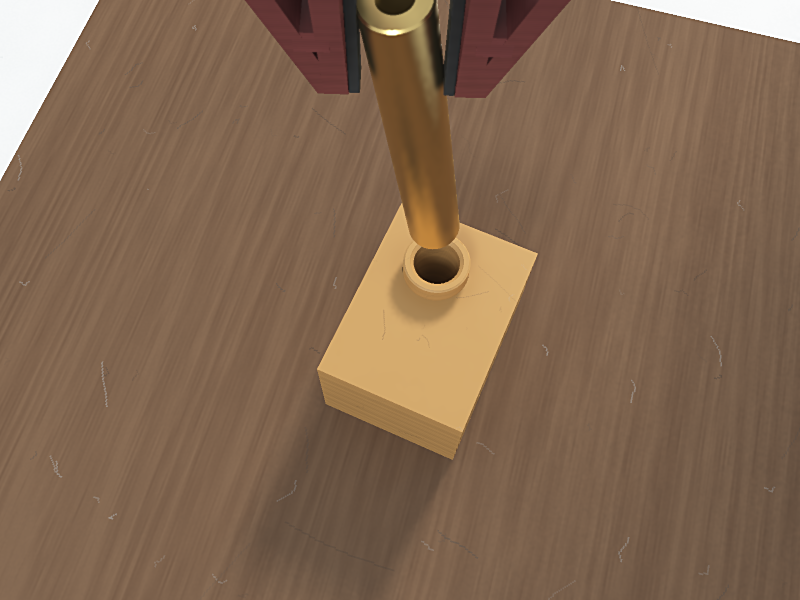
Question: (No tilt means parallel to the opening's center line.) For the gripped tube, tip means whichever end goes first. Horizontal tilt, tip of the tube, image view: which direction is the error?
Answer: Right

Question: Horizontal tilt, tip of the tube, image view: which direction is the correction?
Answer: Left

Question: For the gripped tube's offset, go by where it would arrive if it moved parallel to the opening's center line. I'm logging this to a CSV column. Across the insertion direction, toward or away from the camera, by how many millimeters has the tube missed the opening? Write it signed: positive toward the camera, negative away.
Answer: 6.9

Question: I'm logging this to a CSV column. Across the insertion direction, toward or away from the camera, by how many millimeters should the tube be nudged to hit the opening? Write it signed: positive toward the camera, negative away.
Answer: -6.9

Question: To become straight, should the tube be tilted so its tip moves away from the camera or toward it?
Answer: It should be tilted so its tip moves toward the camera.

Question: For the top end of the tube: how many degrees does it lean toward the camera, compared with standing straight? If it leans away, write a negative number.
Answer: +4°

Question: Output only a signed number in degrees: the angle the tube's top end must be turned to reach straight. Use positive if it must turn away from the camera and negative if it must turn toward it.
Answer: 4

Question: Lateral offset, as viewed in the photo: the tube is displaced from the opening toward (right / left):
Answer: Left

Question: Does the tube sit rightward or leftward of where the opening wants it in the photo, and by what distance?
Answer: Leftward, 1.5 mm
